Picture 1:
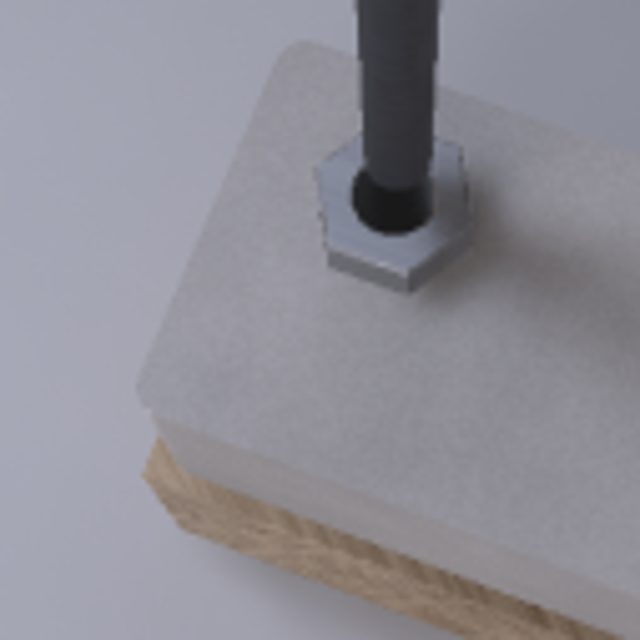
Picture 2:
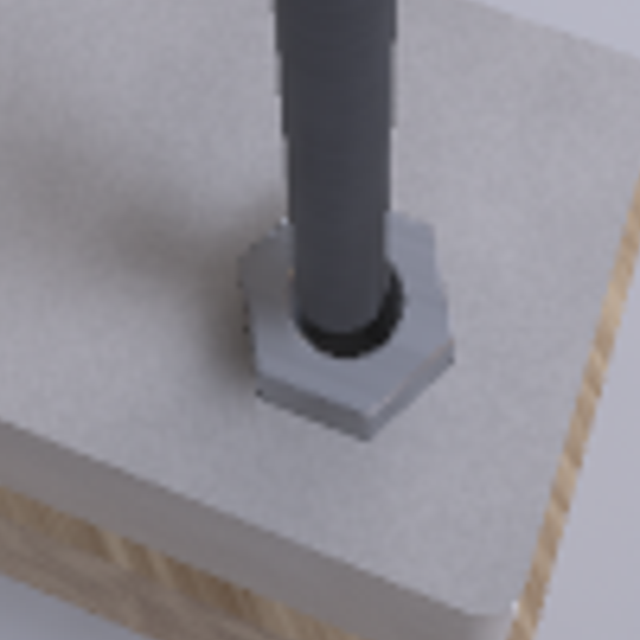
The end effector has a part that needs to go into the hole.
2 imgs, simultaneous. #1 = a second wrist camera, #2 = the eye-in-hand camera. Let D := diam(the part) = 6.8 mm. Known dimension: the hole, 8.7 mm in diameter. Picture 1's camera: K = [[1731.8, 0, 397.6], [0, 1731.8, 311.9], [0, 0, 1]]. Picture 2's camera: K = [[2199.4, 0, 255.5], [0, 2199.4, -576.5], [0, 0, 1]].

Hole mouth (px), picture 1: (394, 194)
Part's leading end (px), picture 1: (398, 158)
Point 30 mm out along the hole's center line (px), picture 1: (393, 74)
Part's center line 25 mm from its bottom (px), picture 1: (398, 50)
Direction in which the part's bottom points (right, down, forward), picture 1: [0.00, 0.29, 0.96]
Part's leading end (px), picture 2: (340, 284)
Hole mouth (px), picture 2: (345, 298)
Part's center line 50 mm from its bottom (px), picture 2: (335, 25)
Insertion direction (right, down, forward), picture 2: [0.04, 0.60, 0.80]
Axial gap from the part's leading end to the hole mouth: 7.5 mm
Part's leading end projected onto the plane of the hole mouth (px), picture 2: (340, 313)
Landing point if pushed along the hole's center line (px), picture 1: (398, 184)
